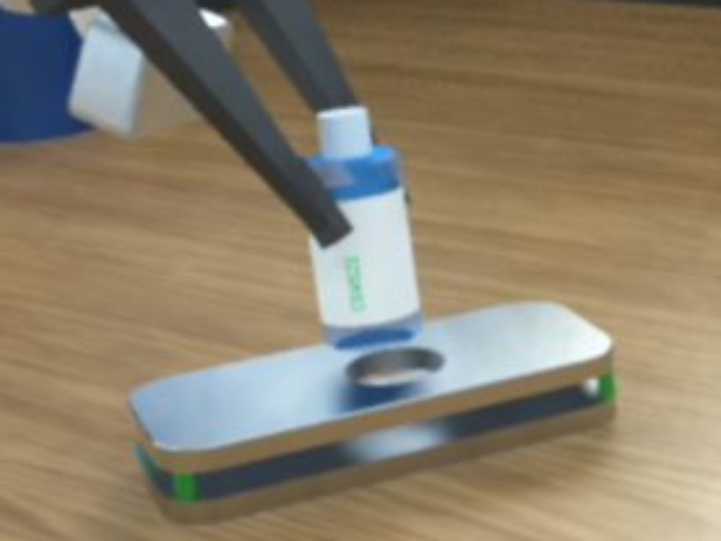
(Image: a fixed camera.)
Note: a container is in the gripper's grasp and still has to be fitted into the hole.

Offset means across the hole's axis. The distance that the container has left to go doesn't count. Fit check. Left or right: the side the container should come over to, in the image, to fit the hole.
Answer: Right

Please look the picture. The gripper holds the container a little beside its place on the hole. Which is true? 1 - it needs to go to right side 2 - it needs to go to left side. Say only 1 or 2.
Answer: 1

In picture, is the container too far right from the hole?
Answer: No

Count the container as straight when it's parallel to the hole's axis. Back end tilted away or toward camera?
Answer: away

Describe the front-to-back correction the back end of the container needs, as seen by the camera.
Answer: Leaning toward the camera

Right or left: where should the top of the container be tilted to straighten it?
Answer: right
